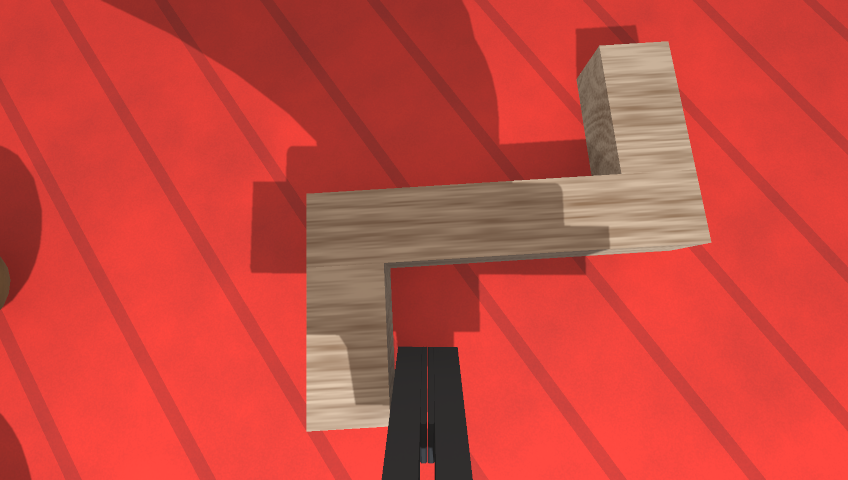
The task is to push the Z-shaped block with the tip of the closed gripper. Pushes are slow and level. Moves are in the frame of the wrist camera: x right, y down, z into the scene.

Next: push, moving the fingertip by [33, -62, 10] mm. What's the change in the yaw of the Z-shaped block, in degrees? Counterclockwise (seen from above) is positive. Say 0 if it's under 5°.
0

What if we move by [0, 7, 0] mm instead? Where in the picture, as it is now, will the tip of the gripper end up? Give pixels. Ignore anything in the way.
[427, 382]

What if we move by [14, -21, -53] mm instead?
[492, 360]
